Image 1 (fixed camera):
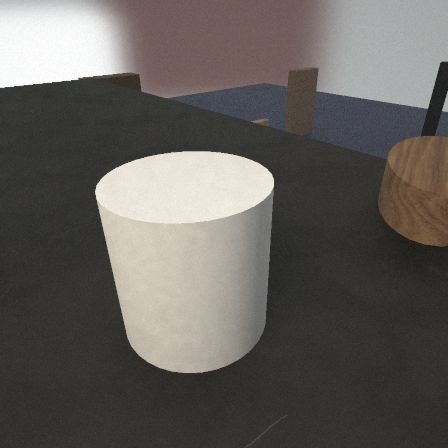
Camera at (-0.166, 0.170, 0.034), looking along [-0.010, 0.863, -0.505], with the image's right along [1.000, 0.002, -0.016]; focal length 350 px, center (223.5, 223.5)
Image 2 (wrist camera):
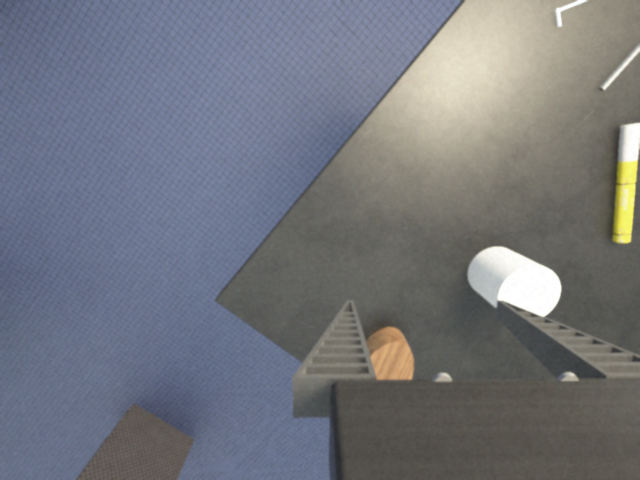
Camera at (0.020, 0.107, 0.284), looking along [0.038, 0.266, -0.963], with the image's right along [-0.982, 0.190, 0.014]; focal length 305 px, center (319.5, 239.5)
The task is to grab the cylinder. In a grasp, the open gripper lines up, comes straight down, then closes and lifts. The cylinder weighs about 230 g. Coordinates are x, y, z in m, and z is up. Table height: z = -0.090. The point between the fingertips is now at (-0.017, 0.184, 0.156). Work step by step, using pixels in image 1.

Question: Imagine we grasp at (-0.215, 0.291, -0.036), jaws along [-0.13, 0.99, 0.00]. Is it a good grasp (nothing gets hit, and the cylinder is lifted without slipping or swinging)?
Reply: Open fingertips: (117, 189) and (89, 277)
Their height above the table: 0.054 m
Way in: clear.
The fingers overlap it by 0.017 m from their tips.
They meet a corner or a slope.
That's too steep for friction to hold.
Answer: No.
